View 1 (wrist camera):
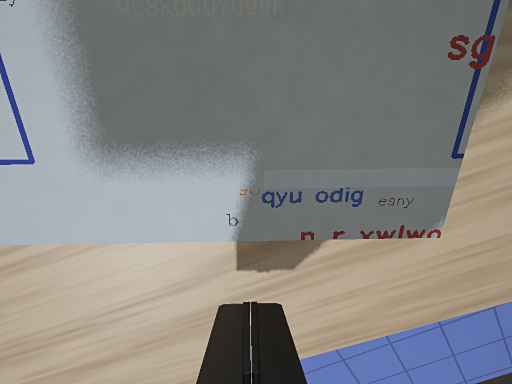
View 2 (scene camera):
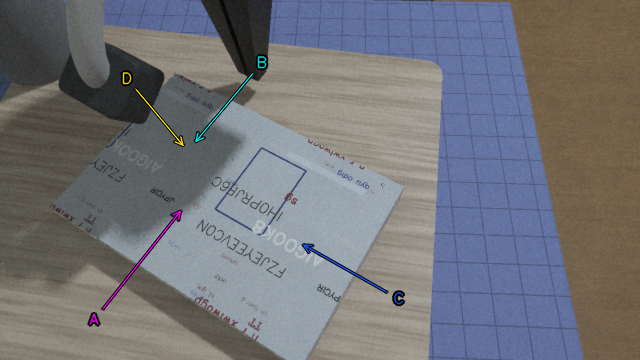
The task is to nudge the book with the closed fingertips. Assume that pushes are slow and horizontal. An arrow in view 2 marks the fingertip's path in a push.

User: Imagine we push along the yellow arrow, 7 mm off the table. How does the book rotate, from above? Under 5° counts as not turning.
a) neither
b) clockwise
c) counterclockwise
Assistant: a
